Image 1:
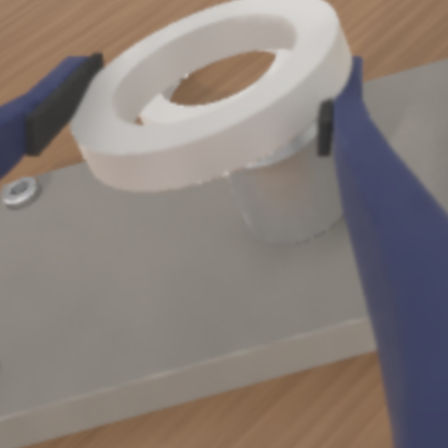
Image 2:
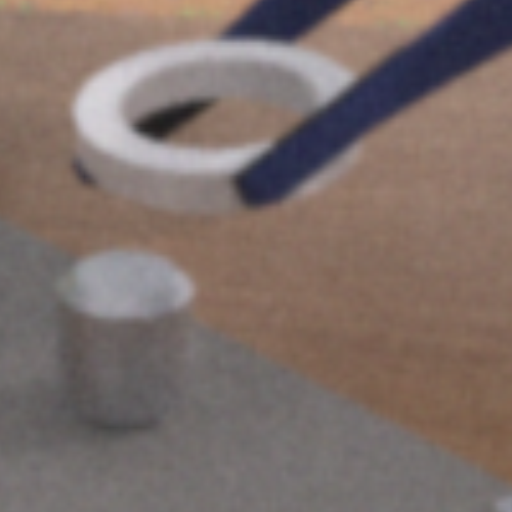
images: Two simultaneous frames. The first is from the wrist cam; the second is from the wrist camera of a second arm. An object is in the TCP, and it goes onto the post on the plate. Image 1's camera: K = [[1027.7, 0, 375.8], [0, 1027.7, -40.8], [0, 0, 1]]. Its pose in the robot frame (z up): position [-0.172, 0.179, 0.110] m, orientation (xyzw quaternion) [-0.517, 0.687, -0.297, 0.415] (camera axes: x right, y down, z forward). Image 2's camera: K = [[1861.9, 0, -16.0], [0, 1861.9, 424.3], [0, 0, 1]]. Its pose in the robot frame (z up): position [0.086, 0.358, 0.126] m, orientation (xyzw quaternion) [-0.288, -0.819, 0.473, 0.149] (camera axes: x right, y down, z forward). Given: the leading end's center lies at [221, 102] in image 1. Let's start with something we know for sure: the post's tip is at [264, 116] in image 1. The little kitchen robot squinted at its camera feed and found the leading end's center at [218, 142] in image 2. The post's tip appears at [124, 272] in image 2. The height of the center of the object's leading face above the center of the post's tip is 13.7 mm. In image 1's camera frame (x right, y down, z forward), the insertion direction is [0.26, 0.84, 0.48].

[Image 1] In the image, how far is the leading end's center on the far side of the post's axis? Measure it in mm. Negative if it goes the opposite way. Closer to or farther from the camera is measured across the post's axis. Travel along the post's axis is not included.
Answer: -13
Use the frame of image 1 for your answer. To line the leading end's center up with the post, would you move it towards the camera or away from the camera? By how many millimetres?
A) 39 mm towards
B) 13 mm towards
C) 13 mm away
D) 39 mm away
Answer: C
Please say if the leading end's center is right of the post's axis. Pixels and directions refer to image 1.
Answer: no
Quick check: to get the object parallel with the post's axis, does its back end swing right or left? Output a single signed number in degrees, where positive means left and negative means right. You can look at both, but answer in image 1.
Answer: -1
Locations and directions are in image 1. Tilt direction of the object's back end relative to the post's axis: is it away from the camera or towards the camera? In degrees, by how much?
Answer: 7° away
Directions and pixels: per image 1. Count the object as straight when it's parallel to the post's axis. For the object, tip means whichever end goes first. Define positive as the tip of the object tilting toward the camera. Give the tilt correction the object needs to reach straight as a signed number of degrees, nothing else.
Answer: -7
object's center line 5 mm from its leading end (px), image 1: [205, 68]
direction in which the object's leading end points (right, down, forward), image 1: [0.31, 0.87, 0.38]
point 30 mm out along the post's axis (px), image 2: [127, 35]
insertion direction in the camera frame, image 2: [0.03, 0.86, 0.51]
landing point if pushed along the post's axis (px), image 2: [215, 245]
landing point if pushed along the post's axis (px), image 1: [255, 182]
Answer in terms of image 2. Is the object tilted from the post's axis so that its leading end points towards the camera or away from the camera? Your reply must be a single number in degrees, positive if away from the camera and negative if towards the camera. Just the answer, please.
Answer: +6
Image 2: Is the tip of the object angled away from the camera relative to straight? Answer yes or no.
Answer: yes
